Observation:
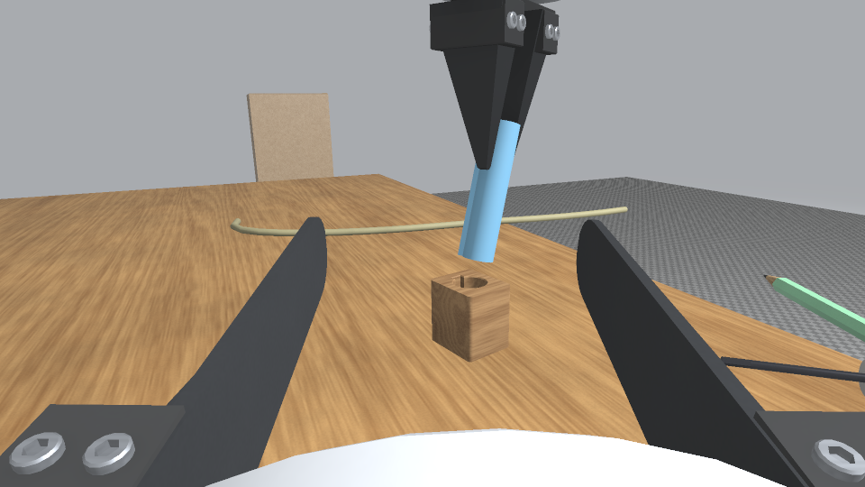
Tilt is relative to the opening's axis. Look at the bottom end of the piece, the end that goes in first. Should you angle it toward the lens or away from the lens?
away

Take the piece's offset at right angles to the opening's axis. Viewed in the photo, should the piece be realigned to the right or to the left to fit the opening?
Left

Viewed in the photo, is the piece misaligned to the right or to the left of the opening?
Right

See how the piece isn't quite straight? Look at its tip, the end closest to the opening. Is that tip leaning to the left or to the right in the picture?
Left

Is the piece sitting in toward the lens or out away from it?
out

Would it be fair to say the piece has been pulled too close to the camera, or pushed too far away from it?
pushed

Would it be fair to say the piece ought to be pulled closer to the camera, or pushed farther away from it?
pulled
